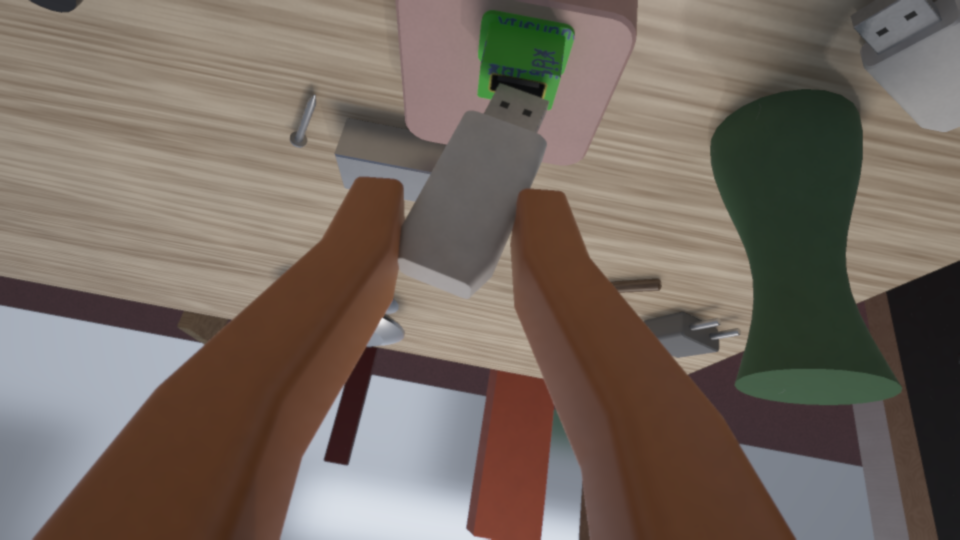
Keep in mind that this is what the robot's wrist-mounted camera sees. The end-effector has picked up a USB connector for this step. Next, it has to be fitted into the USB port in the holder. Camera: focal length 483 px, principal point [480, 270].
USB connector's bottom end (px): [523, 98]
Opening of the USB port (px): [517, 87]
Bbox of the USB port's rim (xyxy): [489, 73, 546, 99]
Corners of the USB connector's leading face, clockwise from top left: [499, 82], [549, 100], [545, 114], [497, 97]
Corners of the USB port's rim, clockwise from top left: [492, 73], [546, 84], [541, 99], [489, 90]
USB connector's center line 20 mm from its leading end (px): [491, 163]
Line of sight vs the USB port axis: 44°
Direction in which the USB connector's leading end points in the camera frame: [0.37, -0.83, 0.42]
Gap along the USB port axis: 3.2 mm
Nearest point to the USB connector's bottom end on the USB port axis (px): [515, 97]
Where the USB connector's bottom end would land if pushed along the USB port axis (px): [524, 88]
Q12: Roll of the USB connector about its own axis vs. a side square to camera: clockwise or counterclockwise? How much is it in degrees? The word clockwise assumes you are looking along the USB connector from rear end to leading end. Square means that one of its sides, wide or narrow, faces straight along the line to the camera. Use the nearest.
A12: 11° counterclockwise
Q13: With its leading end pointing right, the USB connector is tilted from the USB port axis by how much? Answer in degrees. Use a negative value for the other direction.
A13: +13
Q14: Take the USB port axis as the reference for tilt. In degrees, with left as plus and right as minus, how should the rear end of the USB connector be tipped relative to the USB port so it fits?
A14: -13°
